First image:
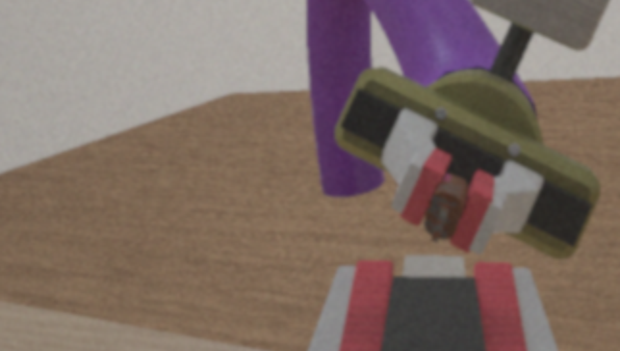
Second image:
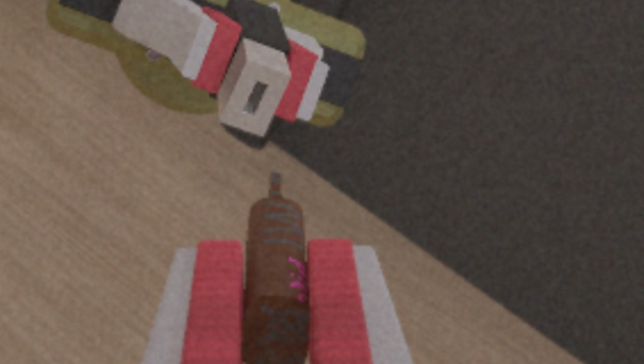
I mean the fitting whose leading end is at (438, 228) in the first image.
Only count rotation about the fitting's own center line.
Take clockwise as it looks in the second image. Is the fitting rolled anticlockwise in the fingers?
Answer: No
